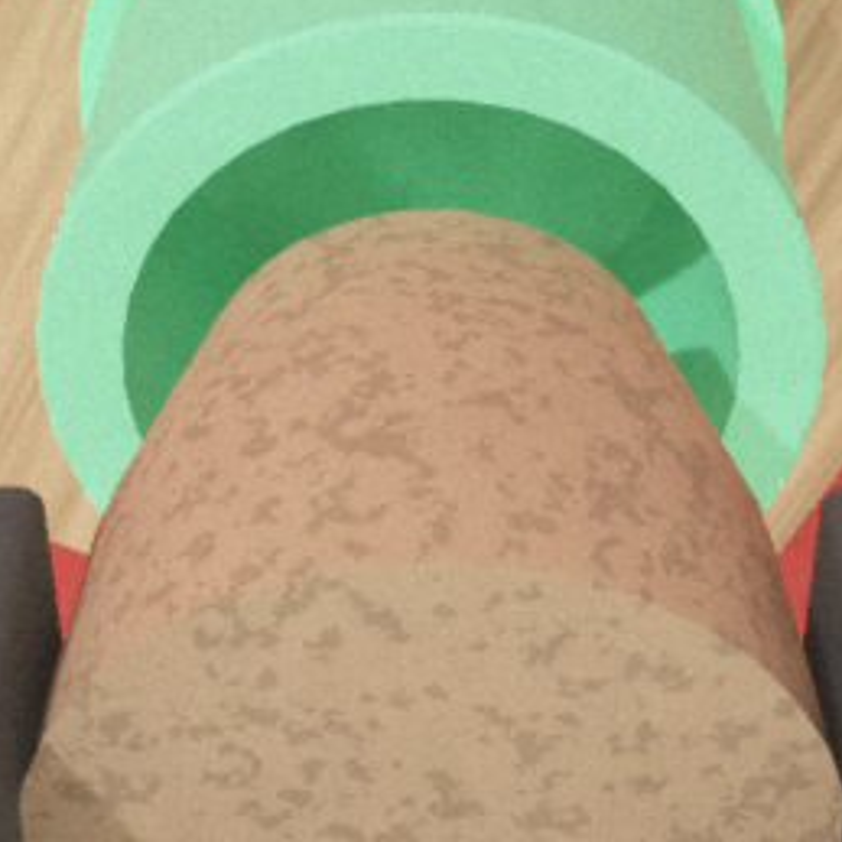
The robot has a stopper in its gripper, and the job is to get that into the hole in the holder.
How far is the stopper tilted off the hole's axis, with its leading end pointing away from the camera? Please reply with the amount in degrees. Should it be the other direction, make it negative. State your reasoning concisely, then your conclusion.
If it were straight, the stopper would be seen about 37° from end-on
It's seen about 41° from end-on
Its rear end leans 41 - 37 = 4° away from the camera, so its leading end points toward the camera
Answer: -4
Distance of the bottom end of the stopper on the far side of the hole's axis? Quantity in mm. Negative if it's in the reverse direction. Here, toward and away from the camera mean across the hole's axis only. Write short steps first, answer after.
Leading end at (432, 398), hole at (431, 369)
Gap along the axis ≈ 2.0 mm
Pushed straight in, it lands at (432, 374)
Its miss has a component of 4.1 px away from the camera
Scale that way ≈ 16.48 px/mm
Offset = 4.1 / 16.48 = 0.2 mm
Answer: 0.2
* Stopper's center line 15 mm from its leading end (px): (432, 630)
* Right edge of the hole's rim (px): (739, 370)
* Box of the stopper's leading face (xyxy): [200, 210, 663, 566]
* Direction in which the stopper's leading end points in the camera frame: [0.00, -0.53, 0.85]
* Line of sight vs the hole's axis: 36°
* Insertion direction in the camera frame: [0.00, -0.47, 0.88]
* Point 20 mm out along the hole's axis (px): (429, 656)
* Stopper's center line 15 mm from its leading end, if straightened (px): (432, 611)
